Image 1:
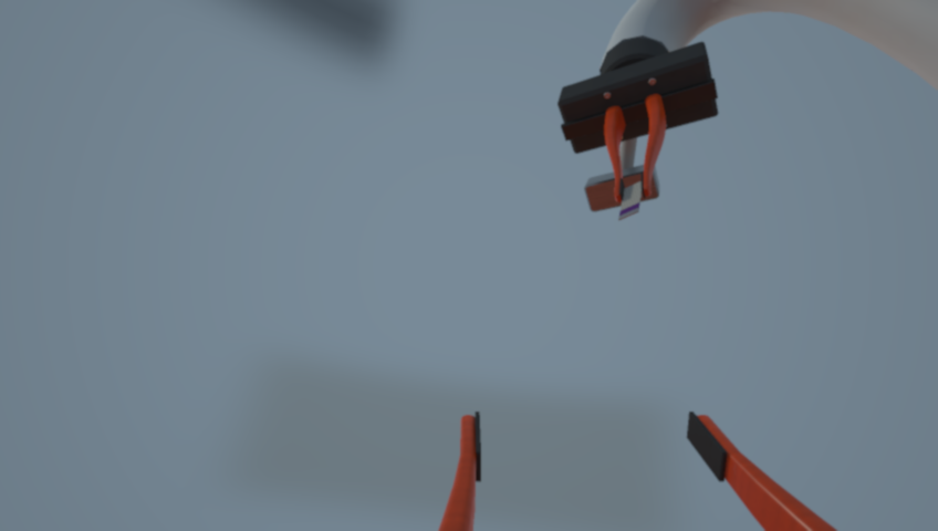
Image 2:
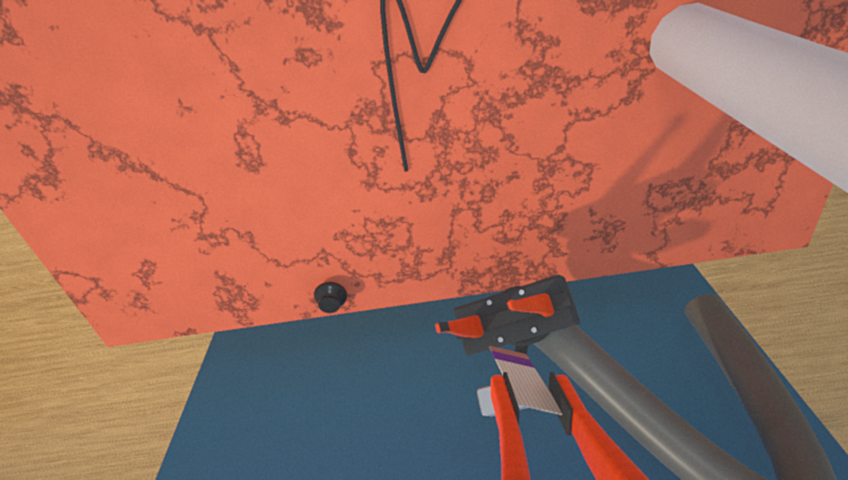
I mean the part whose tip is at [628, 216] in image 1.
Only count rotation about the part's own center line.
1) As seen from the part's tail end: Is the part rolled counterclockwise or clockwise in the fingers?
clockwise
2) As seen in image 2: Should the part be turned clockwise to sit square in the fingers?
no
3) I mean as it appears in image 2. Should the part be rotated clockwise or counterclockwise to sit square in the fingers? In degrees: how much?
15° counterclockwise
